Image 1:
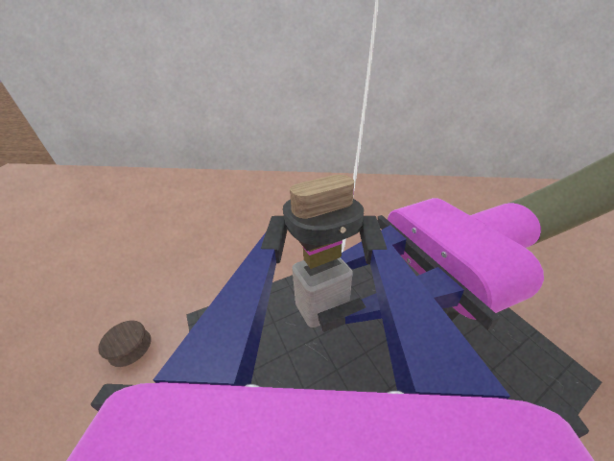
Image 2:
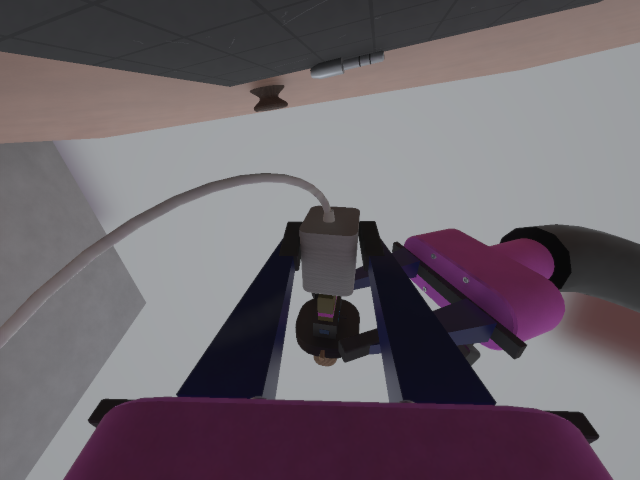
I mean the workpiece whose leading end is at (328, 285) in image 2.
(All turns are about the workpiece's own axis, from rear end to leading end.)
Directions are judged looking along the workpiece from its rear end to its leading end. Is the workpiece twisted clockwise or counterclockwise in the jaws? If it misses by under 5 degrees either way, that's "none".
counterclockwise

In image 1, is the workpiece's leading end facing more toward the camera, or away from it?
away

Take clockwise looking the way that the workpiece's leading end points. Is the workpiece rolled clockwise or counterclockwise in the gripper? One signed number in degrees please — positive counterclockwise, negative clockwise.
30.1

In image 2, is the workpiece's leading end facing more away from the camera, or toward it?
toward
